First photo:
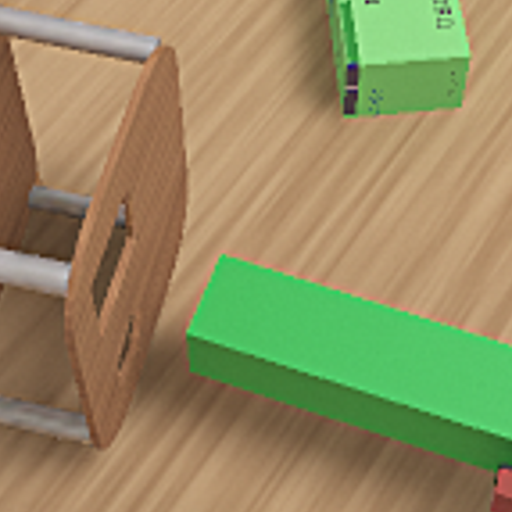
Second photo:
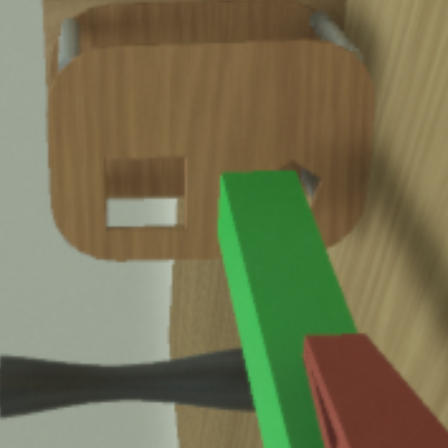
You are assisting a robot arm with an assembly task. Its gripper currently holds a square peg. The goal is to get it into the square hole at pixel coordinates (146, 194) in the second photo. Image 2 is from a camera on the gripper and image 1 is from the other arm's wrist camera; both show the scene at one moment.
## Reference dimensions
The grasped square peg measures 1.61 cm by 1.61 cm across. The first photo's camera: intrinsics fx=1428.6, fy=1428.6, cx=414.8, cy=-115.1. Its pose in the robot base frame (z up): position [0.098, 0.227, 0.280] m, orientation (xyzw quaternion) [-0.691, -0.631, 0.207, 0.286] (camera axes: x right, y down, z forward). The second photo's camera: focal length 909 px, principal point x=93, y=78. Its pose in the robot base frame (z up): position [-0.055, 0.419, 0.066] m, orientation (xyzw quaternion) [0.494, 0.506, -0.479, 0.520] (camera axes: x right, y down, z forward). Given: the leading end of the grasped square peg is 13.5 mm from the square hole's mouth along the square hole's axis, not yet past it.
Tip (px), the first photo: x=205, y=312
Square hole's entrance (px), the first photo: x=115, y=261
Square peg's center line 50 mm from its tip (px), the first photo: x=469, y=397
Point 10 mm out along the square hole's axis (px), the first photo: x=172, y=273
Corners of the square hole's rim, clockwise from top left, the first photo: x=128, y=187, x=136, y=238, x=102, y=334, x=92, y=286
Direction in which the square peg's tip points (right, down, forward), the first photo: [-0.96, -0.26, 0.14]
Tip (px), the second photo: x=255, y=202
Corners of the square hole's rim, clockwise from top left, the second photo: x=106, y=160, x=185, y=158, x=184, y=227, x=108, y=230
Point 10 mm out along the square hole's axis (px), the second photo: x=149, y=215
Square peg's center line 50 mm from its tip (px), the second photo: x=305, y=370
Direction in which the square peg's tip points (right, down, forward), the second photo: [-0.01, -0.45, 0.89]
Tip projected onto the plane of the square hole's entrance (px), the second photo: x=245, y=174
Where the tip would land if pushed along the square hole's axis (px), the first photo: x=133, y=297
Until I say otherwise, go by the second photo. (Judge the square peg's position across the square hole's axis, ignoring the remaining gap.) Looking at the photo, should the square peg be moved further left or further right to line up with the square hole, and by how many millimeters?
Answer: Further left, 23.6 mm
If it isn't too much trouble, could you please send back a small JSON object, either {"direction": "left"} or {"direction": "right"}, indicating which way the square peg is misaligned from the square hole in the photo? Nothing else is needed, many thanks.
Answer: {"direction": "right"}
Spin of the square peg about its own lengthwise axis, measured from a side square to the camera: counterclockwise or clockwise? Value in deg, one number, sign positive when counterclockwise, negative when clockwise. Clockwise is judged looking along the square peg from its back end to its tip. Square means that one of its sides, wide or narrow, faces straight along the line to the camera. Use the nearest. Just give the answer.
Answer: -18
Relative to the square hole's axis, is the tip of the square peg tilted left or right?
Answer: Right
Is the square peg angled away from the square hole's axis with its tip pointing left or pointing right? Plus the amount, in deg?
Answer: Right, 2°
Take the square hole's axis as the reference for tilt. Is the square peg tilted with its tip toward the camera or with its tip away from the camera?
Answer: It's tilted 6° with its tip toward the camera.
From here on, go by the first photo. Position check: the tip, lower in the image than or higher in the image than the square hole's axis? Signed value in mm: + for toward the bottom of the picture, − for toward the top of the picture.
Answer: +5.2
